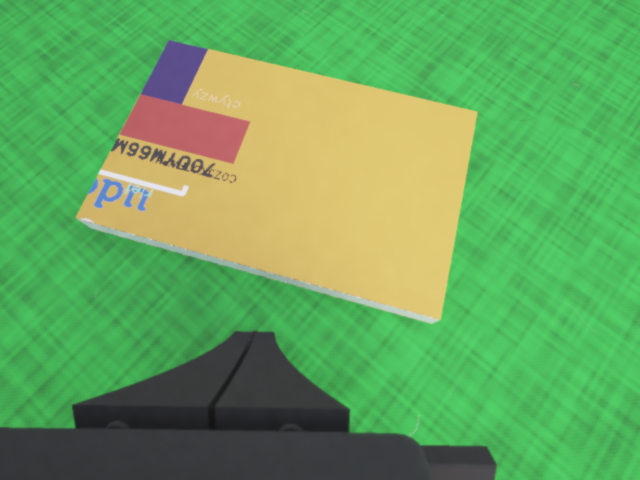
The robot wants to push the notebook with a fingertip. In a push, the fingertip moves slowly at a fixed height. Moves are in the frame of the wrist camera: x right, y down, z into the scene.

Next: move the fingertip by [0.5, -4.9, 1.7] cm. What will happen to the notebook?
It slides along with almost no turn.
